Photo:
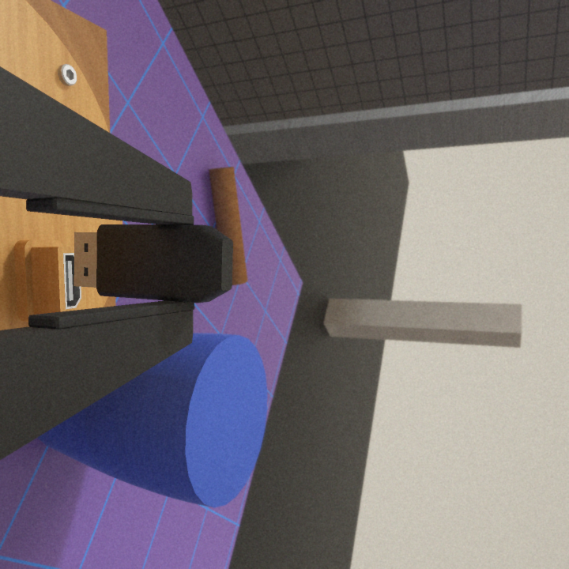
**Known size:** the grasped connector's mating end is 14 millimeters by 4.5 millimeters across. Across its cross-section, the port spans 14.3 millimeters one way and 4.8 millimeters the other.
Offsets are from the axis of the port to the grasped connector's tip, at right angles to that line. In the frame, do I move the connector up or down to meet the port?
down

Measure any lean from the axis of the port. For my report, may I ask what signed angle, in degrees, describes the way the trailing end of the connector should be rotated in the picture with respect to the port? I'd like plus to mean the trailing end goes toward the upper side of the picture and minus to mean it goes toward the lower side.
+2°

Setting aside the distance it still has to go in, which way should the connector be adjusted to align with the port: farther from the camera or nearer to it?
Farther

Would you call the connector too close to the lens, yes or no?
Yes
